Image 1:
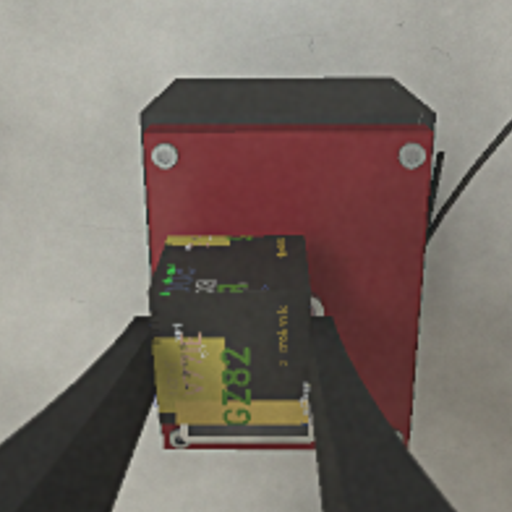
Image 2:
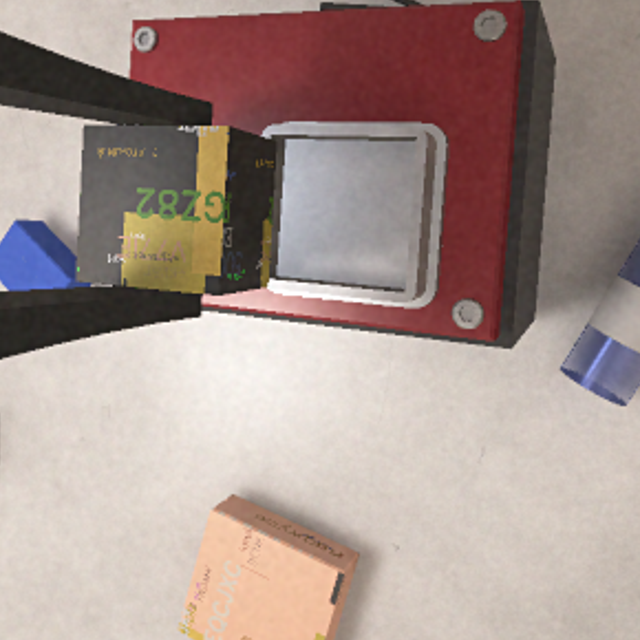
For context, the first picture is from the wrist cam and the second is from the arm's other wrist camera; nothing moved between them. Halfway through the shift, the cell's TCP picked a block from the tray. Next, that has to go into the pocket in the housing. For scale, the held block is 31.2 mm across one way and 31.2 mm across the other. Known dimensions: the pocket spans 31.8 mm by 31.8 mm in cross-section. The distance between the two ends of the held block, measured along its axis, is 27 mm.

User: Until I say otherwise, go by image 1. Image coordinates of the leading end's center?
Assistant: (237, 296)

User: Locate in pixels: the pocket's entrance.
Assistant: (247, 384)

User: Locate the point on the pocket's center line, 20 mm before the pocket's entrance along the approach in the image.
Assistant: (244, 432)

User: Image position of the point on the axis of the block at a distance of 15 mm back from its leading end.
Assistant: (234, 329)

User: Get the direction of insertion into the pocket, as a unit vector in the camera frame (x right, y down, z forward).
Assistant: [0.01, -0.34, 0.94]

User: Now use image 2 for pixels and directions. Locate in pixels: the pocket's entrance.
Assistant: (335, 210)

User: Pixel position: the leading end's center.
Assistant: (206, 210)

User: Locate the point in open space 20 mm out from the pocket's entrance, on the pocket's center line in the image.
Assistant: (304, 208)

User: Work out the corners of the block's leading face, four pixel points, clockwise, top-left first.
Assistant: (147, 138), (277, 141), (268, 287), (140, 275)

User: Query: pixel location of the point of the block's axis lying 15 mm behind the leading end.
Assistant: (176, 208)

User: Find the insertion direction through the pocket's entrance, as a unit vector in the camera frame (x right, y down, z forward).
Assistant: [0.44, -0.01, 0.90]

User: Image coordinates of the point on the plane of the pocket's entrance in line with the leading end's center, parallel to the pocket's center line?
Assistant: (216, 211)

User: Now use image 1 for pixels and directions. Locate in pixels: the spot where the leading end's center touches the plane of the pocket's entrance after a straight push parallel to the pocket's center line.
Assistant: (239, 286)

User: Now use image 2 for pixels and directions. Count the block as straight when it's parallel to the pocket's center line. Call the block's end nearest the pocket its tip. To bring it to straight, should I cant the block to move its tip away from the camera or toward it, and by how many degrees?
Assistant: Tip toward the camera, 2.1°

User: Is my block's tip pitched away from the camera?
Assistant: Yes.

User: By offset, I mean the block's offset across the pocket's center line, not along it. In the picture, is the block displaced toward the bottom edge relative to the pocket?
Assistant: Yes

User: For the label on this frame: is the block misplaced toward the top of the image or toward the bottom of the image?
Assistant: Bottom

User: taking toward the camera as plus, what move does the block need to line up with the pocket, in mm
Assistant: +28 mm

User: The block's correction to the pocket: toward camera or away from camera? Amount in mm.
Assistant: Toward camera, 28 mm.

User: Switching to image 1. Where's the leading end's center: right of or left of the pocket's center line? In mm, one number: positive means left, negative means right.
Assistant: 4
